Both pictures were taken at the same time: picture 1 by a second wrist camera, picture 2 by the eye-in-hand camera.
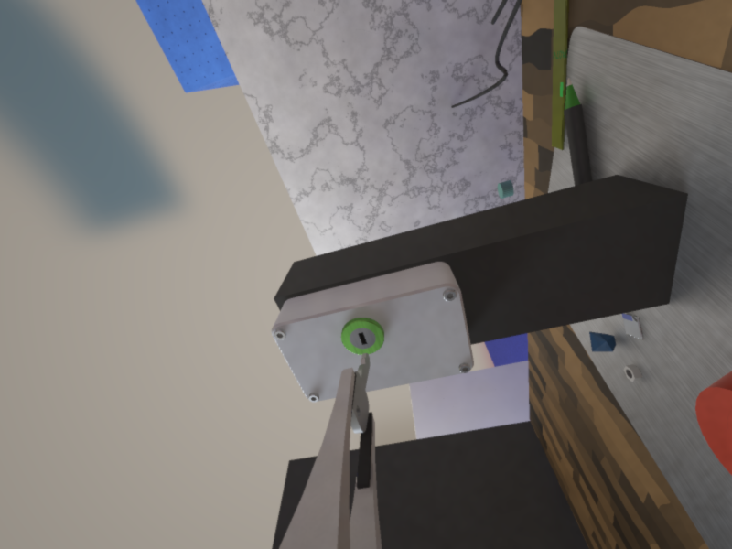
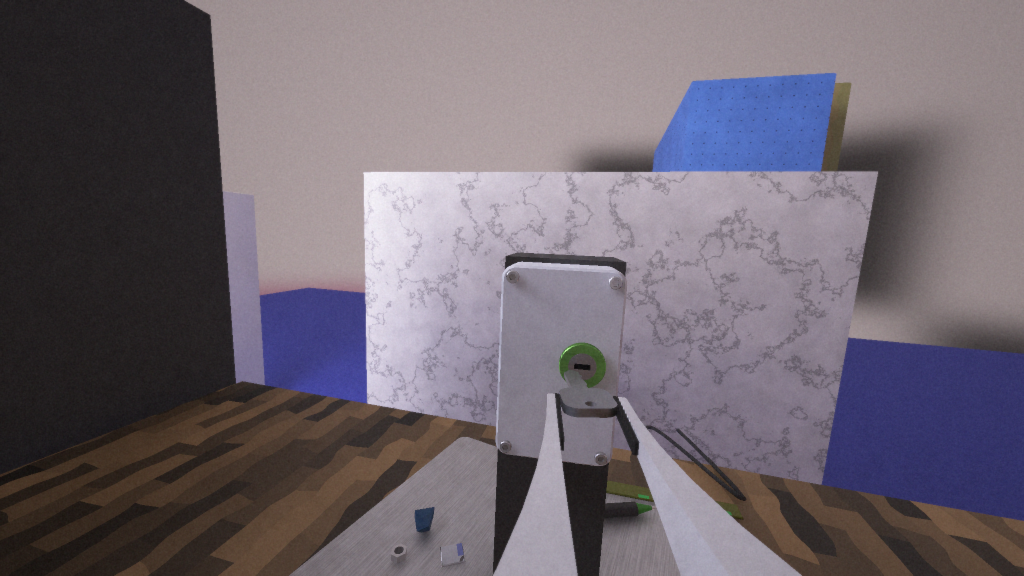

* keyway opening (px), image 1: (362, 338)
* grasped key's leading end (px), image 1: (366, 355)
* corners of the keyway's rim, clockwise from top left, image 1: (357, 333), (363, 332), (367, 343), (362, 344)
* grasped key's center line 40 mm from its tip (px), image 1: (353, 416)
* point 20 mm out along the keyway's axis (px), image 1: (360, 367)
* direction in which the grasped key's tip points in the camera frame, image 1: [0.12, -0.34, 0.93]
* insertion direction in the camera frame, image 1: [0.03, -0.47, 0.88]
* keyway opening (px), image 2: (582, 366)
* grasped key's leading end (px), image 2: (570, 372)
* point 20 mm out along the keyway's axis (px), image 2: (584, 383)
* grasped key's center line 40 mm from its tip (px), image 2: (592, 411)
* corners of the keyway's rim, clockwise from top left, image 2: (574, 363), (590, 364), (590, 370), (573, 368)
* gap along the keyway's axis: 7 mm
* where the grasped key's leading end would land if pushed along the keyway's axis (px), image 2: (570, 367)
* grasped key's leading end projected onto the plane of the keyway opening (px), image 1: (367, 346)
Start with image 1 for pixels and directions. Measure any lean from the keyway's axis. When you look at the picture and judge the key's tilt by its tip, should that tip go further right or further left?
The tip should go further left.
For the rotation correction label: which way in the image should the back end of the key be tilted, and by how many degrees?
Right, 6°
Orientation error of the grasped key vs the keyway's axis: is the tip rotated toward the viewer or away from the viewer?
away
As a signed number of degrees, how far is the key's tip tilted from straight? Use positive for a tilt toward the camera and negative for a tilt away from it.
-8°
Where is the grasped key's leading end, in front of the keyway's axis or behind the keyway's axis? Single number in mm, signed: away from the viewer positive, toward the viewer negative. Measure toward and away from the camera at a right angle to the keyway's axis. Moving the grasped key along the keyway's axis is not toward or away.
5
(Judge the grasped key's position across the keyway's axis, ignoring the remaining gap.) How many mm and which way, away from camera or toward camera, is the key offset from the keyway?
5 mm away from the camera.
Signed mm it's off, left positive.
-2 mm
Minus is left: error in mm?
2 mm
